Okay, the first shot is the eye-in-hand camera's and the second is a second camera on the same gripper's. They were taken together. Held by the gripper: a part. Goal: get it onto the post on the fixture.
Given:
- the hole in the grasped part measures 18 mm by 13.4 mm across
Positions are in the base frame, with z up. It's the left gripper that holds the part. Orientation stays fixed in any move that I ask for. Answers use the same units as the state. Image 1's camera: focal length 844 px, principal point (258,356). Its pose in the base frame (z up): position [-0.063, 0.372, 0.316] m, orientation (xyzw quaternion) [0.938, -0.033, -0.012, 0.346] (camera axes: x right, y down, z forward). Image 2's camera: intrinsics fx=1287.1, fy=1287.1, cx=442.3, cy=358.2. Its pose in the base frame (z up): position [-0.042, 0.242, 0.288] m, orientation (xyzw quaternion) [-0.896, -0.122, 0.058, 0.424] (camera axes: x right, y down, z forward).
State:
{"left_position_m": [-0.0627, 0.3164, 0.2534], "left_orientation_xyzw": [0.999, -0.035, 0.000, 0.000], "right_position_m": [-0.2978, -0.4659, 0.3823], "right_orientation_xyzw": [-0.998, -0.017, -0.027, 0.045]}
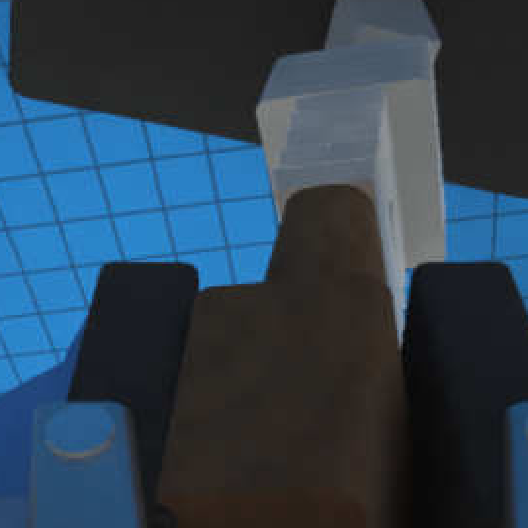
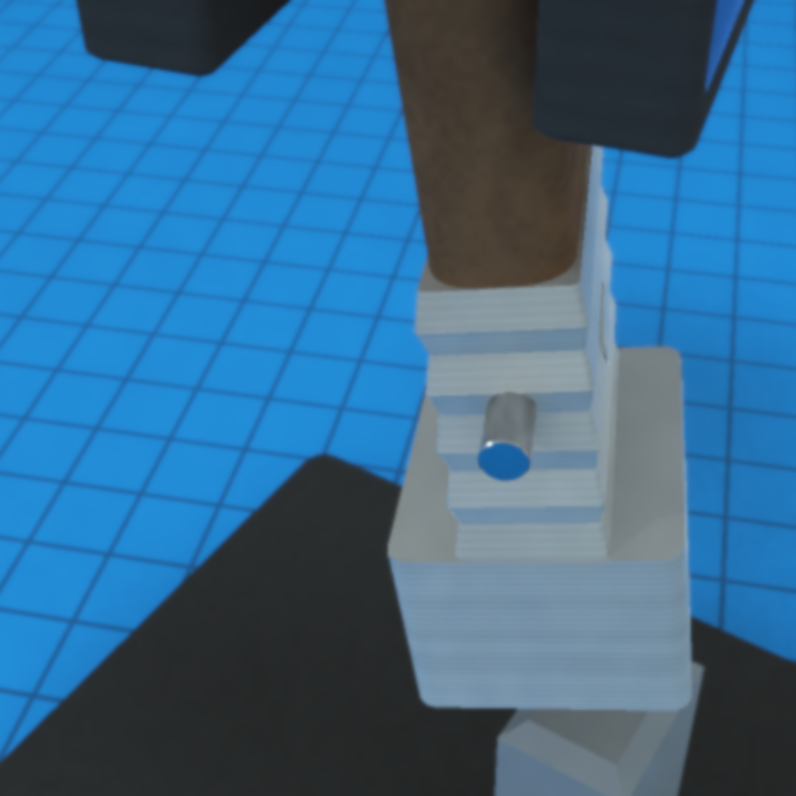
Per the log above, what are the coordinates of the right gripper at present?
[-0.2978, -0.4659, 0.3823]
